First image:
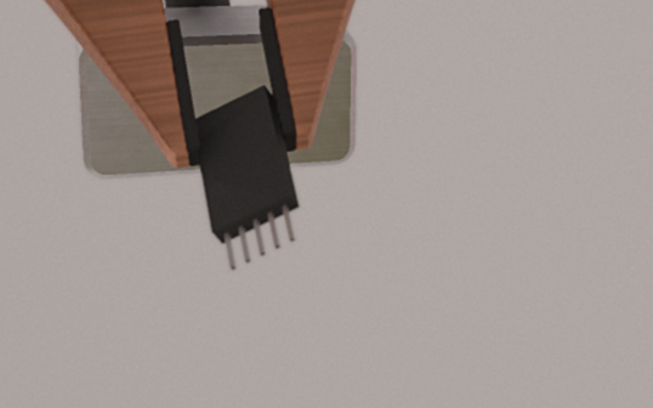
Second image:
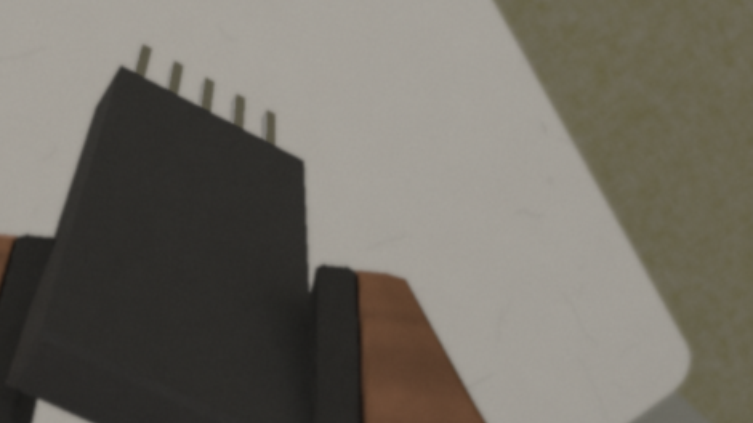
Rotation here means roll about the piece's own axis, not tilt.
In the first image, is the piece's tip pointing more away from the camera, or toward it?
toward

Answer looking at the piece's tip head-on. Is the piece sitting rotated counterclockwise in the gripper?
yes

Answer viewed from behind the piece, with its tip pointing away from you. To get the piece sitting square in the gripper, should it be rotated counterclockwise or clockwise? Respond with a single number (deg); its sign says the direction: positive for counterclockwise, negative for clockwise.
24
